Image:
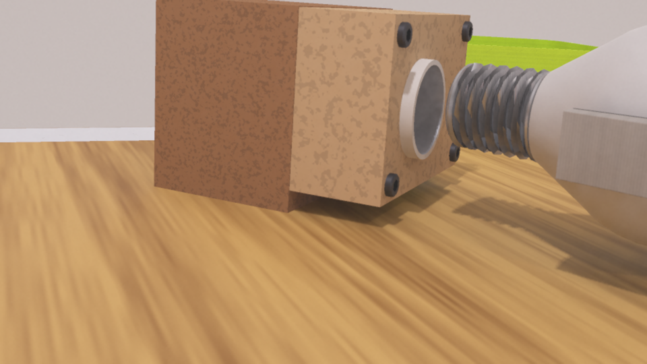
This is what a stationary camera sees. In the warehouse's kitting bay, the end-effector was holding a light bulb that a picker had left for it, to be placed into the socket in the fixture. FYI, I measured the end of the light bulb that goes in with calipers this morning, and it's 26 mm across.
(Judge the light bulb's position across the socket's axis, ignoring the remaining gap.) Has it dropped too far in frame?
No

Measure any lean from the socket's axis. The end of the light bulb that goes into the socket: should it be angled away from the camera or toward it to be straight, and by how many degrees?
Toward the camera, 13°

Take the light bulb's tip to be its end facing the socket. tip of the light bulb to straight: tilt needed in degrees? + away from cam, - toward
-13°

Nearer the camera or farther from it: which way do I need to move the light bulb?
Nearer the camera.

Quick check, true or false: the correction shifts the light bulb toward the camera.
True
